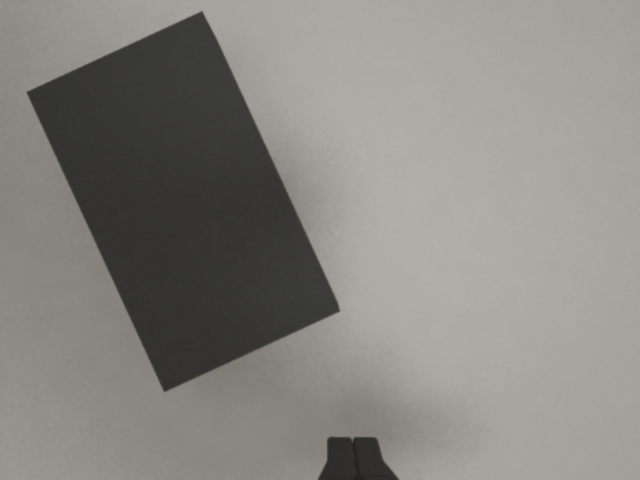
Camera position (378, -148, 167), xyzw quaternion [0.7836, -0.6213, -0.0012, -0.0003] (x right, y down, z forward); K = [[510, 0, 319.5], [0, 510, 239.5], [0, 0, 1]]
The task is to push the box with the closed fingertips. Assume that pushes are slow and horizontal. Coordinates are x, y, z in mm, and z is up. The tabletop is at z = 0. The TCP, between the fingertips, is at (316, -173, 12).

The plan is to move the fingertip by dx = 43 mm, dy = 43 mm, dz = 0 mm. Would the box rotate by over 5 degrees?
No

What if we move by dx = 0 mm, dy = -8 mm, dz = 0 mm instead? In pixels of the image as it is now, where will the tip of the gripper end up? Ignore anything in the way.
(378, 464)
